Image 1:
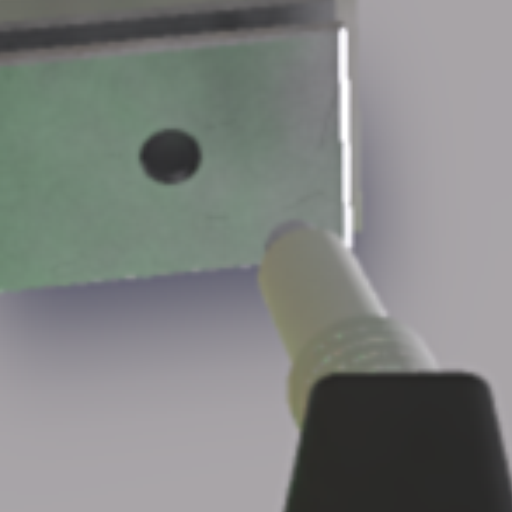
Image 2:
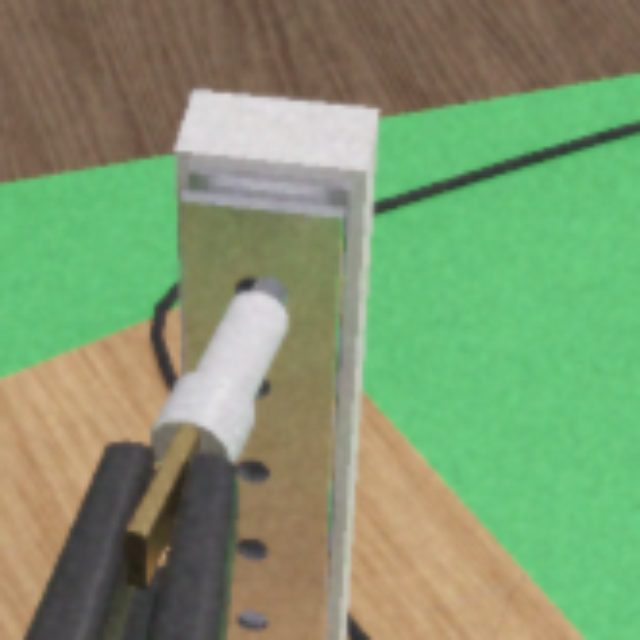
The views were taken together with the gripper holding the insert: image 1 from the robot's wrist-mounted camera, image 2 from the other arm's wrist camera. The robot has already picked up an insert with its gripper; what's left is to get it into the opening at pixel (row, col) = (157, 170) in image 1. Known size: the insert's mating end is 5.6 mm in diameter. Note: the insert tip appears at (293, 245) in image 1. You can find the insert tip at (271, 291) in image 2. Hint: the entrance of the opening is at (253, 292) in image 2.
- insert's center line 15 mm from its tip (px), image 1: (326, 314)
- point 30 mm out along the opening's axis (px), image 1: (194, 334)
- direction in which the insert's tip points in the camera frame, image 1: [-0.21, -0.56, 0.80]
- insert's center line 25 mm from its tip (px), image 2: (219, 394)
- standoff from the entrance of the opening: 11.0 mm
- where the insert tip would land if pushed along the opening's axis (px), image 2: (282, 244)
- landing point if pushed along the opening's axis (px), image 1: (279, 186)
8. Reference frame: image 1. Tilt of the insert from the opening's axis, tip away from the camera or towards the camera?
away
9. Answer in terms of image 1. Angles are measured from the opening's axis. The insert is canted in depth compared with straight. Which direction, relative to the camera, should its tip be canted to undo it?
Toward the camera
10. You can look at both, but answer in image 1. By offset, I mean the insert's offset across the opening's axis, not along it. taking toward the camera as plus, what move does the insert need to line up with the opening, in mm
+5.4 mm
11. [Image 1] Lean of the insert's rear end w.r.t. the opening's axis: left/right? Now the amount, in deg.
6° right
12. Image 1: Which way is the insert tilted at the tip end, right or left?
Left
